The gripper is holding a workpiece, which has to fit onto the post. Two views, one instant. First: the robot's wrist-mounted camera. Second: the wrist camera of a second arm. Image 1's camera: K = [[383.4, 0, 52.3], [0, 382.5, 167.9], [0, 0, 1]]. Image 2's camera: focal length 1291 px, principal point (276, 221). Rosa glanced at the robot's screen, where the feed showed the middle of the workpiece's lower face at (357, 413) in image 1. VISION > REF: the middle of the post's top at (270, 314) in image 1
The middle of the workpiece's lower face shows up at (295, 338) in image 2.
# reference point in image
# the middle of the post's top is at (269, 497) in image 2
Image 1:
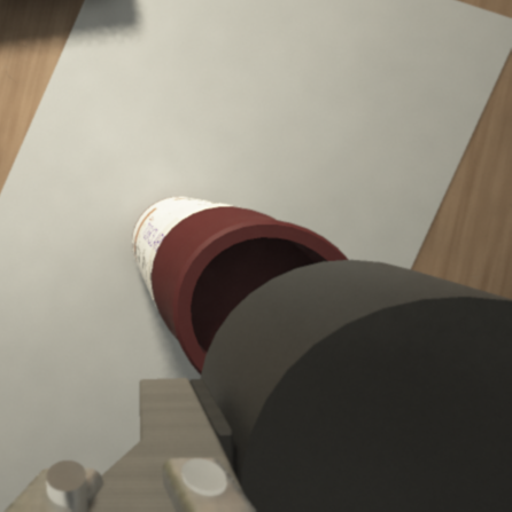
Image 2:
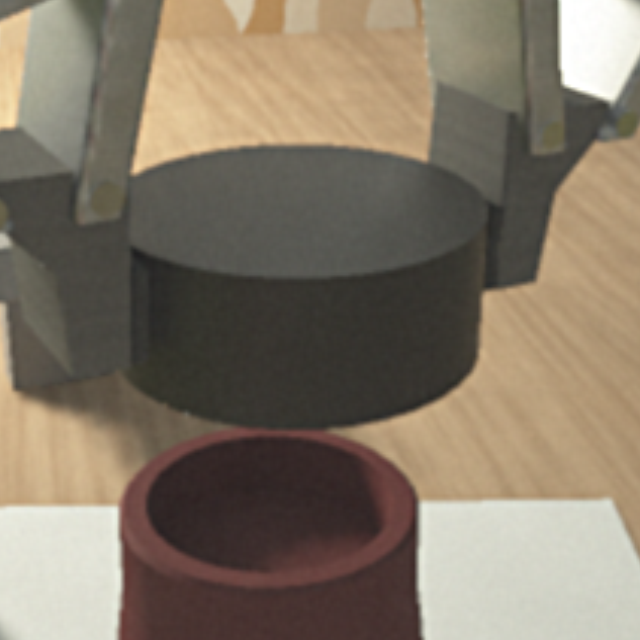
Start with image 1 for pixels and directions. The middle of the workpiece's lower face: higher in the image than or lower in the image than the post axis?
Lower
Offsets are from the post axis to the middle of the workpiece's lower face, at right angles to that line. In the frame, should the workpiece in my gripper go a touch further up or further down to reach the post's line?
up
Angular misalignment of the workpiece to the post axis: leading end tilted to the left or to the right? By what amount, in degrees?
0°
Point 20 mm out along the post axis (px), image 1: (311, 346)
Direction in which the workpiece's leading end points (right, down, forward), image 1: [0.12, 0.03, 0.99]
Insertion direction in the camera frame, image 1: [0.12, 0.04, 0.99]
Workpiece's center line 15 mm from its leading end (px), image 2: (295, 249)
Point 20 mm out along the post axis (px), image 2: (268, 392)
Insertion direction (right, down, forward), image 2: [0.01, 0.94, 0.35]
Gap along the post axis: 32 mm
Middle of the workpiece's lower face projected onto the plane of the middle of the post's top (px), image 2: (295, 517)
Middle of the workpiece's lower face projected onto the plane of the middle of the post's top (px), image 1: (277, 341)
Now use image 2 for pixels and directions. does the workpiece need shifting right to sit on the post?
no
